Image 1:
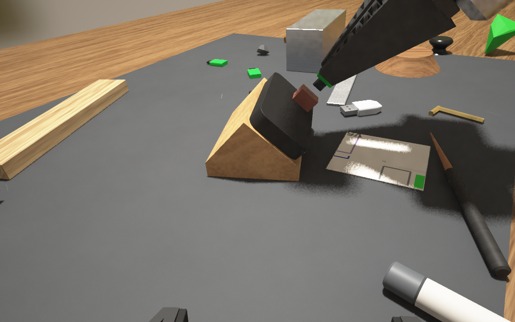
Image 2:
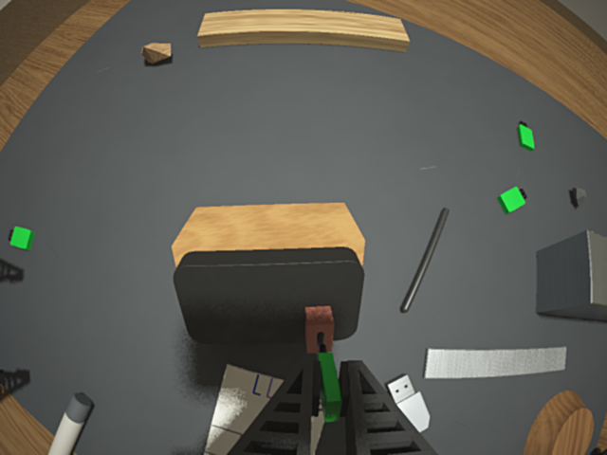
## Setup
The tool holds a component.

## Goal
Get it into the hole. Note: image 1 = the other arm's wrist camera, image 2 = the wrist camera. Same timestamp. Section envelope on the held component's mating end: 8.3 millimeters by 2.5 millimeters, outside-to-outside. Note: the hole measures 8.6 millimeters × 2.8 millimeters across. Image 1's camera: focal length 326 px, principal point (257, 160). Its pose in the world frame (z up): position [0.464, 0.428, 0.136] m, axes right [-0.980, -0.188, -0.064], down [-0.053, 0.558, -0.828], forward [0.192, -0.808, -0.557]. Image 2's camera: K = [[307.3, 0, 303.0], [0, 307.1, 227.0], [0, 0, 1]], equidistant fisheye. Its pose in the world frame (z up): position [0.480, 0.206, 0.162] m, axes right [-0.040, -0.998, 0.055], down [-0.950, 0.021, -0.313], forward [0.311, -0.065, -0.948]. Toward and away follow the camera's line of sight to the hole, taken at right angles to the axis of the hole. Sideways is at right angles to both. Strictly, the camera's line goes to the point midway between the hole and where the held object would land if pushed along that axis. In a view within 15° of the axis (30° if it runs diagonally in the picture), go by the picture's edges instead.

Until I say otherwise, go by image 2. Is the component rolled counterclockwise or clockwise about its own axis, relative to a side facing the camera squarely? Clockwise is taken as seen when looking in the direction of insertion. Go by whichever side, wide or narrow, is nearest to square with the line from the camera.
clockwise
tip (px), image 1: (316, 87)
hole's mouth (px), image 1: (310, 93)
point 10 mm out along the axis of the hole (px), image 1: (320, 84)
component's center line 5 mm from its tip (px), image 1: (321, 82)
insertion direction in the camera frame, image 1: [-0.63, 0.57, 0.53]
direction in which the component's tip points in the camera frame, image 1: [-0.62, 0.58, 0.53]
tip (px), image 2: (322, 350)
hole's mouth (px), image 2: (320, 339)
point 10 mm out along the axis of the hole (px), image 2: (323, 358)
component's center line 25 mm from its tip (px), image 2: (331, 404)
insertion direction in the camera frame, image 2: [-0.08, -0.42, 0.90]
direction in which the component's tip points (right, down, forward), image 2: [-0.08, -0.42, 0.90]
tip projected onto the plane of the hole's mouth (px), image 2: (320, 339)
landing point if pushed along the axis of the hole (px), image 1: (310, 93)

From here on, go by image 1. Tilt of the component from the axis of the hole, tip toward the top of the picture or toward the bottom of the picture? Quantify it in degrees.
0°

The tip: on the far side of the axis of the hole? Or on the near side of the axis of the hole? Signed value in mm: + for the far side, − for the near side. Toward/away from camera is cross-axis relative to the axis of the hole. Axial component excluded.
0.0
